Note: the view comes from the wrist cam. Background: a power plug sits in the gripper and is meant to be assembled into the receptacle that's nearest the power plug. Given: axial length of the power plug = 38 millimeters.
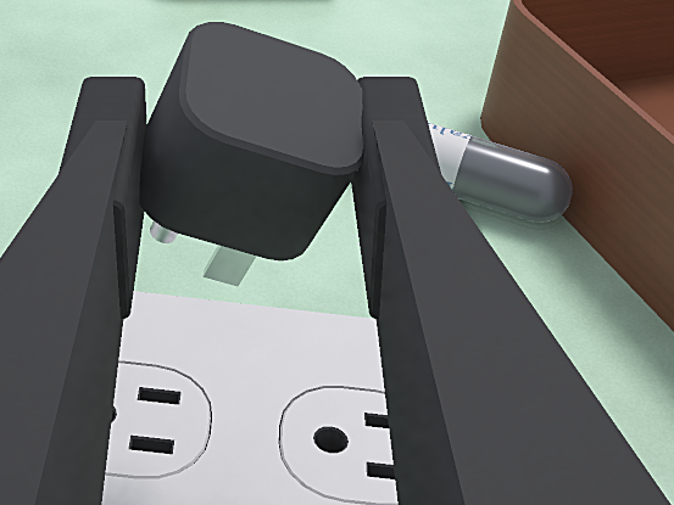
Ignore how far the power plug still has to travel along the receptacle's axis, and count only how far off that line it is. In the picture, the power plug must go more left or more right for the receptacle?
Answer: More left
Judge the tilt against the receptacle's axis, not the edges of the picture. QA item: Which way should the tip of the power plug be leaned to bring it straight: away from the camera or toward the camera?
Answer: The tip should be leaned 10° toward the camera.
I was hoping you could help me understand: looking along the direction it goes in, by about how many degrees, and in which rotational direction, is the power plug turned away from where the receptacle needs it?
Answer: 3° counterclockwise
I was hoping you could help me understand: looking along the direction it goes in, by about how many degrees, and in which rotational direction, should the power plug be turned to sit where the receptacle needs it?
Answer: 3° clockwise
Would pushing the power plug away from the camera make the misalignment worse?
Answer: No
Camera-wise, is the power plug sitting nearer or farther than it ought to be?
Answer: nearer
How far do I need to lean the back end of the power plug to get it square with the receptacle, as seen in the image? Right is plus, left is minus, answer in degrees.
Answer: -15°
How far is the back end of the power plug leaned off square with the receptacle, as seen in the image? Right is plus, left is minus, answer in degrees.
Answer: 15°
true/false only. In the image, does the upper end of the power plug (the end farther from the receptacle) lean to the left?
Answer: false
